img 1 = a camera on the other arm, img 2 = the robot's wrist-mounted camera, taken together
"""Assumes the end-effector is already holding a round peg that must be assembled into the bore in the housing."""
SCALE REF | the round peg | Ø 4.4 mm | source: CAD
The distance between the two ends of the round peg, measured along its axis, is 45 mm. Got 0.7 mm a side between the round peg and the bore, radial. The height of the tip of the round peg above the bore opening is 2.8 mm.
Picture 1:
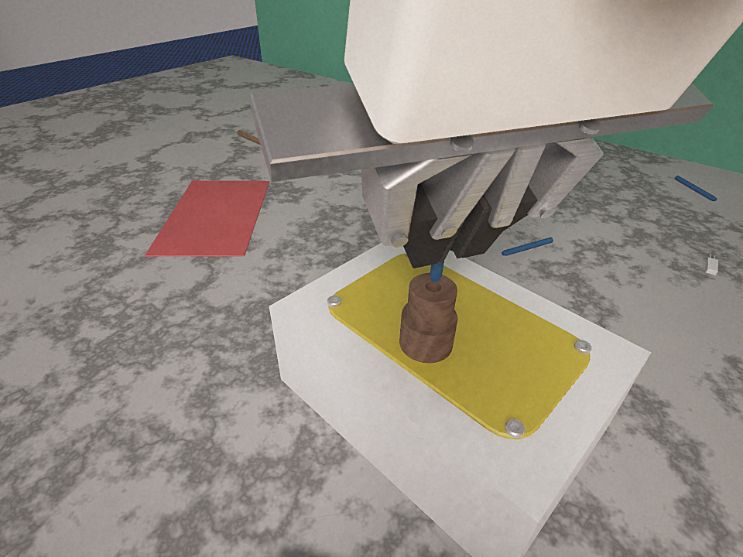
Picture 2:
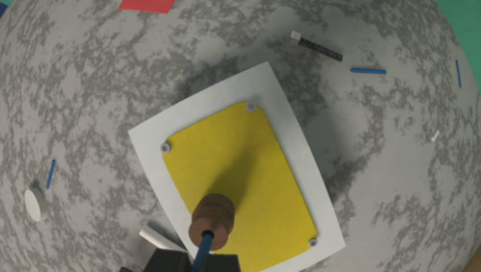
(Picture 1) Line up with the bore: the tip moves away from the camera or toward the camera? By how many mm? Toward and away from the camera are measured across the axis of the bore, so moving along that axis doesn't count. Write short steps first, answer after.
Picture 1: tip at [435, 279], bore at [433, 286]
Picture 2: tip at [208, 237], bore at [207, 235]
Let g be the gap along the axis, d the offset away from picture 1's camera, and s the offset to the right in picture 1
s ≈ 0.3 mm
In picture 1 it looks 2.7 mm out along the axis: 0.78 g + 0.63 d = 2.7
In picture 2 it looks 0.8 mm out along the axis: 0.51 g - 0.84 d + 0.18 s = 0.8
Solving: g = 2.8 mm, d = 0.8 mm
So: Toward, 0.8 mm

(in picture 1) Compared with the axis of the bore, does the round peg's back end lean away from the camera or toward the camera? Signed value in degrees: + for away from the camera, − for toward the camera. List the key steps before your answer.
If it were straight, the round peg would be seen about 52° from end-on
It's seen about 48° from end-on
Its back end leans 52 - 48 = 4° toward the camera, so its tip points away from the camera
So: -4

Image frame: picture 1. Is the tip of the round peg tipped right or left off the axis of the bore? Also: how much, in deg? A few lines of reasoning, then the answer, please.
Tip at [435, 279]
10 mm back along its center line: [438, 258]
If it were straight, that would be at [438, 257]
The difference has a component of 0.4 px right
At about 2.85 px/mm, that's 0.4 / 2.85 = 0.1 mm
Its back end leans asin(0.1 / 10) = 1° that way, so its tip points left
So: Left, 1 degree
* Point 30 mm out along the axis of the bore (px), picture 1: [442, 216]
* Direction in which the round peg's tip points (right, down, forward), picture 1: [-0.02, 0.74, 0.67]
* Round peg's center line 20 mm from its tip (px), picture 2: [198, 267]
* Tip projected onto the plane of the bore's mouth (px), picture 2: [209, 234]
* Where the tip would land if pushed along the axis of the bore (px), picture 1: [434, 285]
